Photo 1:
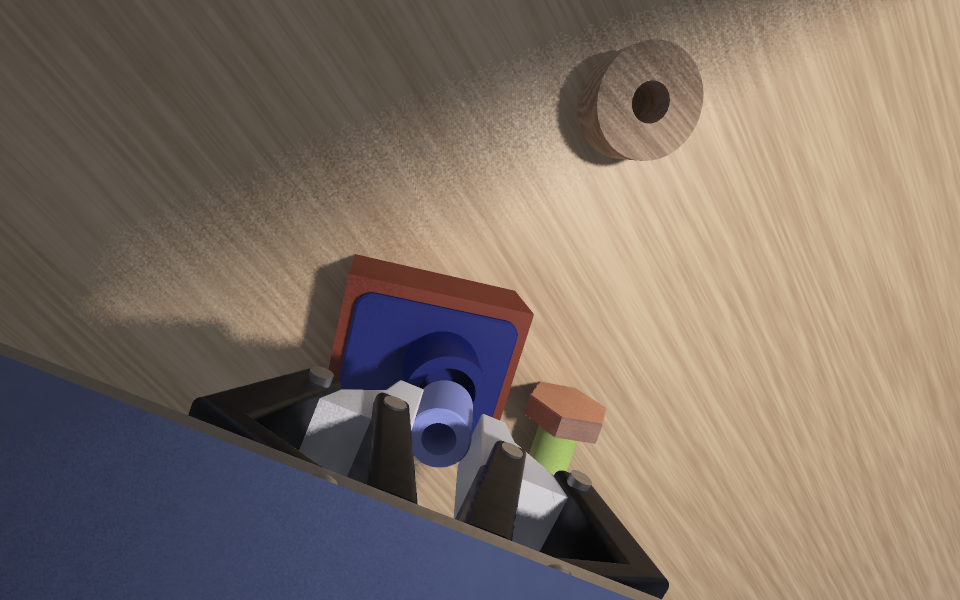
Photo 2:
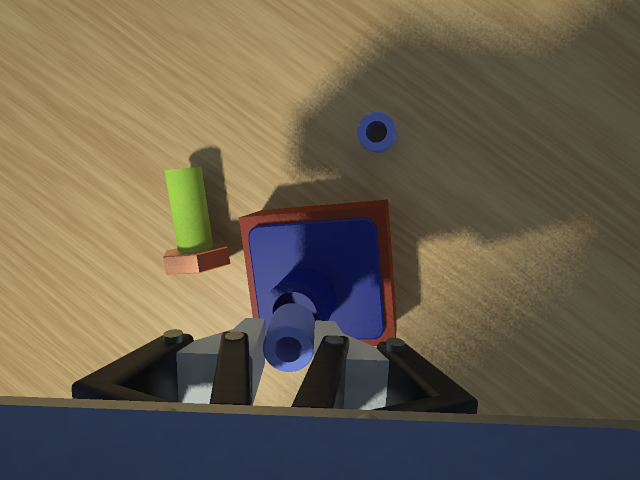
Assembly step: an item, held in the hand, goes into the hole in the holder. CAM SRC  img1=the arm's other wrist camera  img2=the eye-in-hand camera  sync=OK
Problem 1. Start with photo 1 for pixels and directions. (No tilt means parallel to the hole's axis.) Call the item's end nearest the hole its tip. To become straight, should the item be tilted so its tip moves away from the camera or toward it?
It should be tilted so its tip moves toward the camera.
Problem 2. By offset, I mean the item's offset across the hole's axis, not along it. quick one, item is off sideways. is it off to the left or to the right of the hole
to the left
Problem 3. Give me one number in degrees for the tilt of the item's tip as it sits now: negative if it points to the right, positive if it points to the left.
-9°
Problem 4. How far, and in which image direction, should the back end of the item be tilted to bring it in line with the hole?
9° to the right
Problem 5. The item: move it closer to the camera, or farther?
Farther
